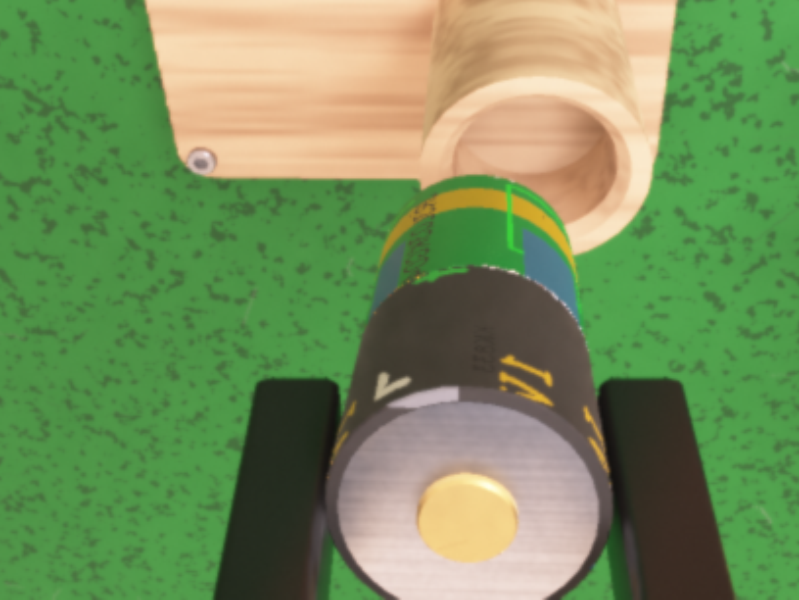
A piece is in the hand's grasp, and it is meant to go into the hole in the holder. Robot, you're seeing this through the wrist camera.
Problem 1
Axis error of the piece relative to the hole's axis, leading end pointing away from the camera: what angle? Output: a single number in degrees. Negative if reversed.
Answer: 16
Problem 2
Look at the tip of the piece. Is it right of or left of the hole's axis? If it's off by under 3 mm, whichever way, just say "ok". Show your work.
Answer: Leading end at x=477, y=261, hole at x=534, y=174
Gap along the axis ≈ 26.7 mm
Pushed straight in, it lands at x=479, y=146
Its miss has a component of 55.0 px left
Scale that way ≈ 6.25 px/mm
Offset = 55.0 / 6.25 = 8.8 mm
So: Left
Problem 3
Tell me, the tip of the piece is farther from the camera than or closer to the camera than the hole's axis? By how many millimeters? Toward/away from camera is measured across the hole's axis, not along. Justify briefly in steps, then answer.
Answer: Leading end at x=477, y=261, hole at x=534, y=174
Gap along the axis ≈ 26.7 mm
Pushed straight in, it lands at x=479, y=146
Its miss has a component of 29.7 px closer to the camera
Scale that way ≈ 5.0 px/mm
Offset = 29.7 / 5.0 = 5.9 mm
So: Closer, 5.9 mm
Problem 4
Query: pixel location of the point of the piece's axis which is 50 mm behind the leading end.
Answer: x=467, y=513
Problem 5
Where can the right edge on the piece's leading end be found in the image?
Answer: x=572, y=259
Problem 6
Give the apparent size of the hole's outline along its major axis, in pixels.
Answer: 168 px
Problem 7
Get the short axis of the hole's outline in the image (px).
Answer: 132 px
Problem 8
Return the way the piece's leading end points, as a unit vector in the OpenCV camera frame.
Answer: [0.05, -0.33, 0.94]
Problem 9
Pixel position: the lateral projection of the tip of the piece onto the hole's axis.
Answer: x=542, y=291
